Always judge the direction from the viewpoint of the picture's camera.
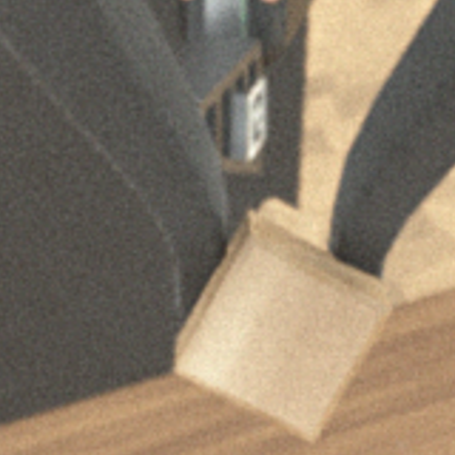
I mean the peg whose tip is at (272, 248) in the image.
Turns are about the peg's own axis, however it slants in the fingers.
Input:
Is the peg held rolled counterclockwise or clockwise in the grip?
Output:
clockwise
